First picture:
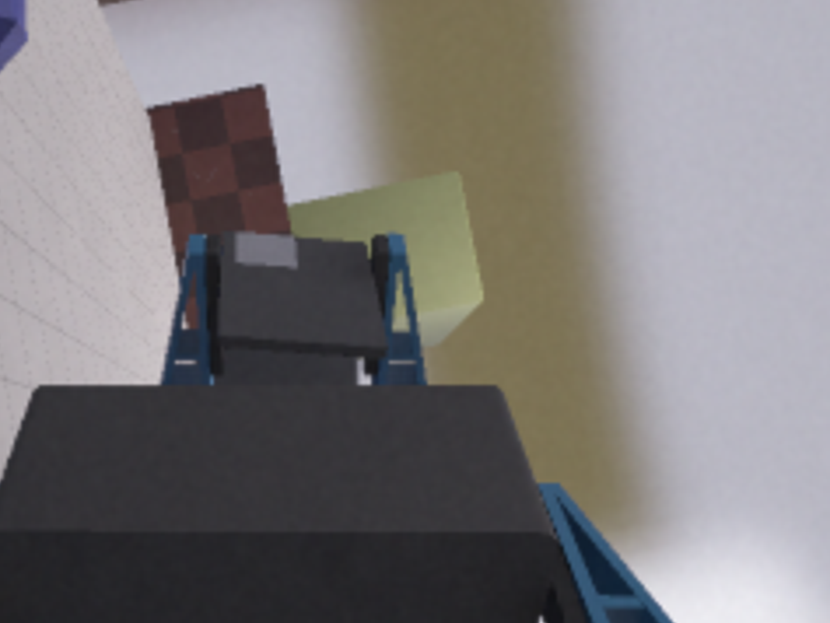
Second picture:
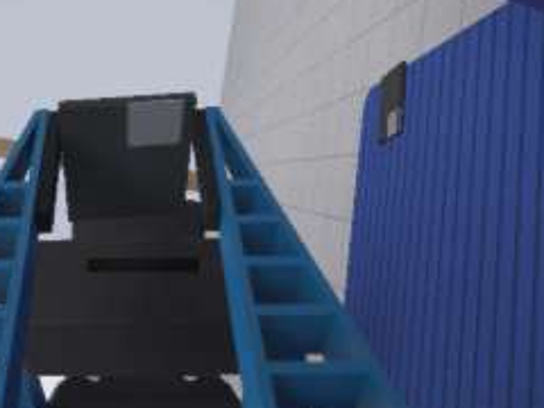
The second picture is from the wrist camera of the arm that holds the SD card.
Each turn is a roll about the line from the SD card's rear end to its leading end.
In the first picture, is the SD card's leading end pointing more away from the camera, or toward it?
toward
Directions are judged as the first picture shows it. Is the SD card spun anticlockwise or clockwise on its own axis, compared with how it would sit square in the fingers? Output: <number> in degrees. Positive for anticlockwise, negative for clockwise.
-6
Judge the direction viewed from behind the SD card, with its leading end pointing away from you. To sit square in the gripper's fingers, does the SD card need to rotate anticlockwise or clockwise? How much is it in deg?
6° clockwise
